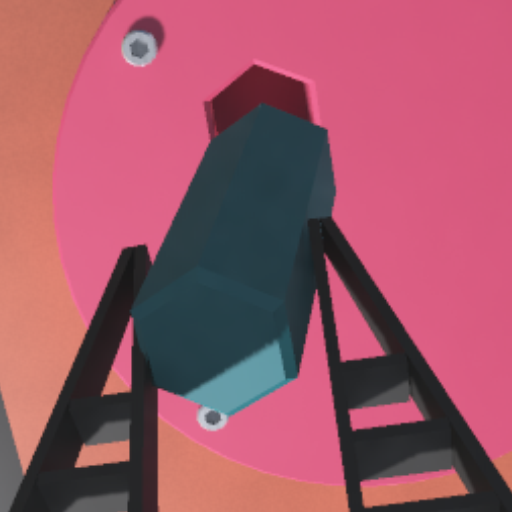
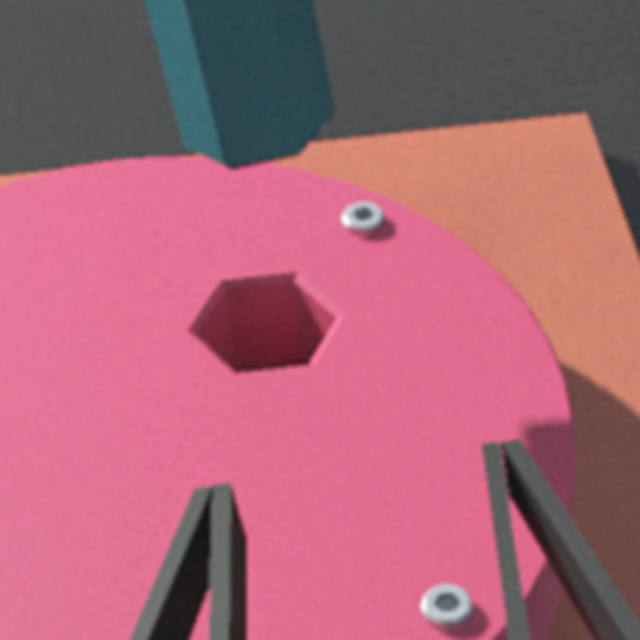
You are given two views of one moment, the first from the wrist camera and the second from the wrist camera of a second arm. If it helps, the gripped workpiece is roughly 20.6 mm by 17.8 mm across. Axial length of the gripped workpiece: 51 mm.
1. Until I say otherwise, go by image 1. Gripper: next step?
Tilt the gripped workpiece's rear end 11° to the right and 9° toward the top of the picture, pivoting on its tip. Shift the gripped workpiece 1.6 mm toward the bottom of the picture. Then guide it straight in.
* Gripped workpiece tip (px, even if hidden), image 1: [274, 163]
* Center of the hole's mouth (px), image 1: [263, 122]
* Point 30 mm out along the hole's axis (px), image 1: [274, 168]
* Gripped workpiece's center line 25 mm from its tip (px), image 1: [248, 241]
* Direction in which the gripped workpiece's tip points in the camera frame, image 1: [0.17, -0.50, 0.85]
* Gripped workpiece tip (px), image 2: [261, 138]
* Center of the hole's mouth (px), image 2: [266, 321]
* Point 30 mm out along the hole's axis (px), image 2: [251, 156]
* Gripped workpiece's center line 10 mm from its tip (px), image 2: [245, 67]
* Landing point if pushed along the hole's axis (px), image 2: [276, 320]
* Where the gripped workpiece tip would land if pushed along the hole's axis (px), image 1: [263, 113]

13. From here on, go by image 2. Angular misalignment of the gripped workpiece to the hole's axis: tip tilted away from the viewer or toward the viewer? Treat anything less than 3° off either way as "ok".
Toward

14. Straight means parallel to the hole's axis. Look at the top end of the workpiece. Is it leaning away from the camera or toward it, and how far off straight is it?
Away from the camera, 12 degrees
